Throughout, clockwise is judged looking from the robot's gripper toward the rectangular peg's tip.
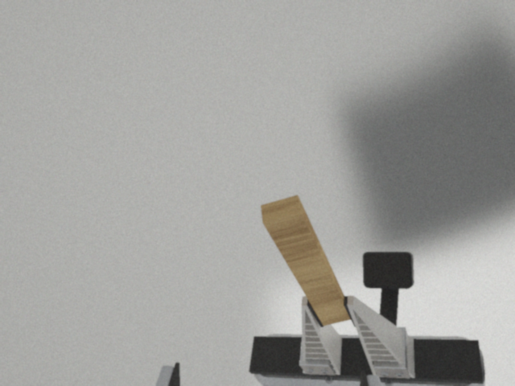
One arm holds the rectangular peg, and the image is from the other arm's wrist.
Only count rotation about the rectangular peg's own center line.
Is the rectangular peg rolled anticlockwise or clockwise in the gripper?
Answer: clockwise
